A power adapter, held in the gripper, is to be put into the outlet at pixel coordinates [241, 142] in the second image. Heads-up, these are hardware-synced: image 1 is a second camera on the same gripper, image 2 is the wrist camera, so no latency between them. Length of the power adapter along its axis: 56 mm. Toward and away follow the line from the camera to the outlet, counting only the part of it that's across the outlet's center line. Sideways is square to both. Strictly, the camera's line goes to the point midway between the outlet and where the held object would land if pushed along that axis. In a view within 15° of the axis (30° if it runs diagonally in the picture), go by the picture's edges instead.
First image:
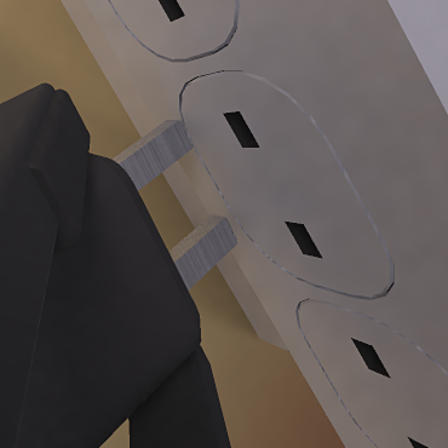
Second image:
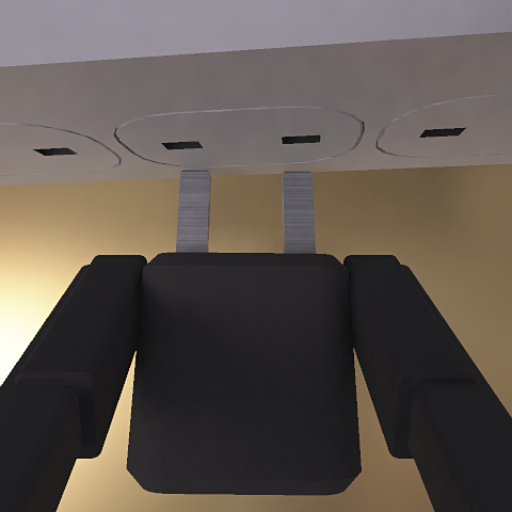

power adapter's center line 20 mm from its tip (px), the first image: [129, 242]
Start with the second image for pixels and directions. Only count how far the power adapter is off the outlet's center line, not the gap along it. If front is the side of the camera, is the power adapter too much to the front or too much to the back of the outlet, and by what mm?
Too much to the back, 18.0 mm.
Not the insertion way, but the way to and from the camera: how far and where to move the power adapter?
18.0 mm closer to the camera
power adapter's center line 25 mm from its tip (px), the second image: [245, 293]
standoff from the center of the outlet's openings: 1.4 mm
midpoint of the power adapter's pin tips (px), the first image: [204, 180]
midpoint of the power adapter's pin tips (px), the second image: [246, 172]
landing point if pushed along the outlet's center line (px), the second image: [246, 166]
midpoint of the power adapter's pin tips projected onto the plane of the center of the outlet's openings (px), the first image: [209, 176]
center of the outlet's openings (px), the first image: [272, 185]
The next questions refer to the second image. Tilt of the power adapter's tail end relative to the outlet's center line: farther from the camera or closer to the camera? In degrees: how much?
2.7° closer
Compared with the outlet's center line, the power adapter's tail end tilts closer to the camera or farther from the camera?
closer
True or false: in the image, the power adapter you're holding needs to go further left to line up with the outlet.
True
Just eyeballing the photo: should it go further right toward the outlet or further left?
It should go further left.
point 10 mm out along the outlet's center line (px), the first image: [232, 221]
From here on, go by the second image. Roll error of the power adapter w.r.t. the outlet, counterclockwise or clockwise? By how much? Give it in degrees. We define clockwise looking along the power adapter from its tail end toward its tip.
6.5° clockwise
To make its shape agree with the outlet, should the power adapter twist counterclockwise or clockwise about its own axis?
counterclockwise
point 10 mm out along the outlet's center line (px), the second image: [241, 196]
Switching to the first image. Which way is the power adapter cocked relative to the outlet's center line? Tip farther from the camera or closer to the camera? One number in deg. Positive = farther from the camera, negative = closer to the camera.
3.1
